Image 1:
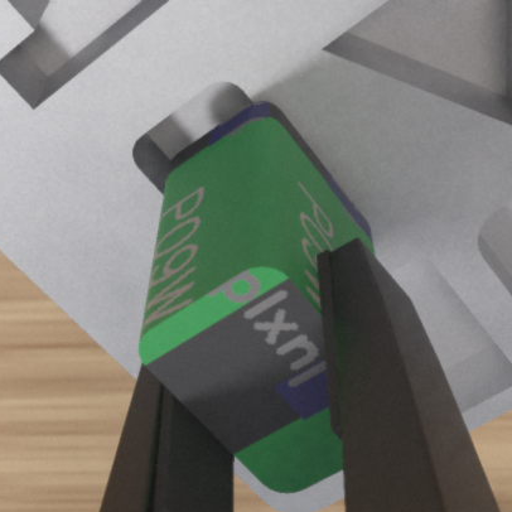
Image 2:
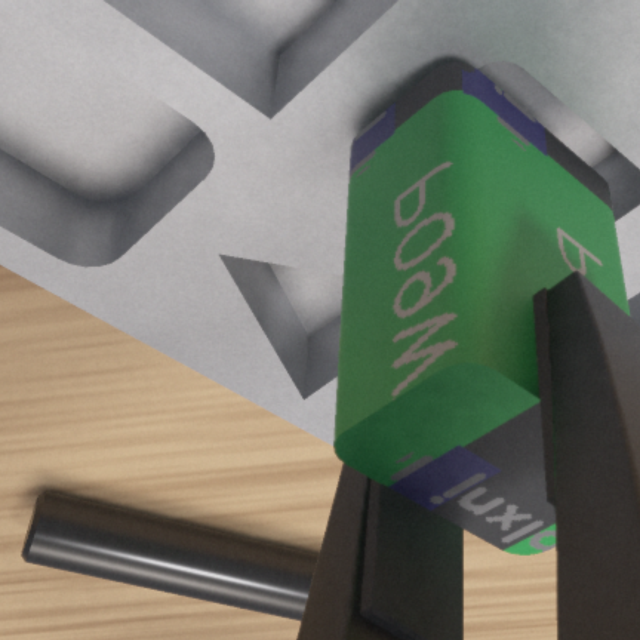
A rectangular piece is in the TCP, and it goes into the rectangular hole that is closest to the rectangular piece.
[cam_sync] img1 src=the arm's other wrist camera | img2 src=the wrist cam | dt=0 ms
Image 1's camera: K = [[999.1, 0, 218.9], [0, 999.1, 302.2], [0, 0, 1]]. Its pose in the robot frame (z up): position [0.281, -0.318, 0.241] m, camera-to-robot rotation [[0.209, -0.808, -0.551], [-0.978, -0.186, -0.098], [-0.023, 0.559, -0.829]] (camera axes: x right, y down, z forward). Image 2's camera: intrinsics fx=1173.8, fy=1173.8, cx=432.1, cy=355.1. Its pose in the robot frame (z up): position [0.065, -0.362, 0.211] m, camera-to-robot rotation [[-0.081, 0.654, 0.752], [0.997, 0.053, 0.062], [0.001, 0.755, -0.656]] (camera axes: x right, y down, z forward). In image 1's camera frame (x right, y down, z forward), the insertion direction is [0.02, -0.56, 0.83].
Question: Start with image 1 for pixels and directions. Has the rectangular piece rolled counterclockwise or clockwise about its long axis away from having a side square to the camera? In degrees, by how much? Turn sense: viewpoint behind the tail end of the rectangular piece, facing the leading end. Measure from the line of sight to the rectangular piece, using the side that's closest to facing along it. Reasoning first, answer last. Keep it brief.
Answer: Across its leading end, its midline runs from [218, 237] to [325, 167]
Square to the camera, that would run from [205, 205] to [337, 201]
So it's rolled about 35° counterclockwise
Final answer: counterclockwise, 35°

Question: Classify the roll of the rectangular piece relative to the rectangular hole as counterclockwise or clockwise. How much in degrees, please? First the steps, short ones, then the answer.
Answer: Across its leading end, its midline runs from [218, 237] to [325, 167]
Matched to the rectangular hole, that would run from [219, 237] to [325, 166]
So it's rolled about 1° clockwise
Final answer: clockwise, 1°

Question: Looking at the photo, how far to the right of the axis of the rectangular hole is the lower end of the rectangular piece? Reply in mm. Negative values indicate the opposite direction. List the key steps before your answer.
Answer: Leading end at [271, 203], rectangular hole at [236, 184]
Gap along the axis ≈ 2.7 mm
Pushed straight in, it lands at [270, 196]
Its miss has a component of 34.0 px right
Scale that way ≈ 4.96 px/mm
Offset = 34.0 / 4.96 = 6.9 mm
Final answer: +6.9

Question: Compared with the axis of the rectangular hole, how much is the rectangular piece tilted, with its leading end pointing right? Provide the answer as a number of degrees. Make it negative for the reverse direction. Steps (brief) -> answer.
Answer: Leading end at [271, 203]
50 mm back along its center line: [274, 353]
If it were straight, that would be at [277, 353]
The difference has a component of 2.6 px left
At about 6.31 px/mm, that's 2.6 / 6.31 = 0.4 mm
Its tail end leans asin(0.4 / 50) = 0° that way
Final answer: 0

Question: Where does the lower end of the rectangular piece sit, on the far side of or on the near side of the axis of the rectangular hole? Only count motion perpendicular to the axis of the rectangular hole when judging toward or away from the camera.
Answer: far side

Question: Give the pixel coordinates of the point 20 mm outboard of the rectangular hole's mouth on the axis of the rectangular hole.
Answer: [235, 234]

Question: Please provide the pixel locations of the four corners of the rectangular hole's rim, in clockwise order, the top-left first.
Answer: [121, 150], [227, 71], [347, 217], [244, 284]

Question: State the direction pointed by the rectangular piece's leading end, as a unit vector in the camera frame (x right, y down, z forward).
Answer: [0.03, -0.56, 0.83]

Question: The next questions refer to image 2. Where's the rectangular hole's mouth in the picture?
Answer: [525, 169]

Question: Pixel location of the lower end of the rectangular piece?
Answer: [482, 172]

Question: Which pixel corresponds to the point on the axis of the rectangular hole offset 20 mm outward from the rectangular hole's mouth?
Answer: [532, 253]

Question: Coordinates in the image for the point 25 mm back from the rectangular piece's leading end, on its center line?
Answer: [488, 281]

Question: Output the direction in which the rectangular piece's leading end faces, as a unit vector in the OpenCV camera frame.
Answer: [-0.01, -0.75, 0.66]

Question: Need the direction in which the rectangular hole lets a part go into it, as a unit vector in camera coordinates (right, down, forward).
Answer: [0.00, -0.75, 0.66]

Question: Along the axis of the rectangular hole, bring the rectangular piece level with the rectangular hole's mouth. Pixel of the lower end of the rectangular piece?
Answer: [482, 161]
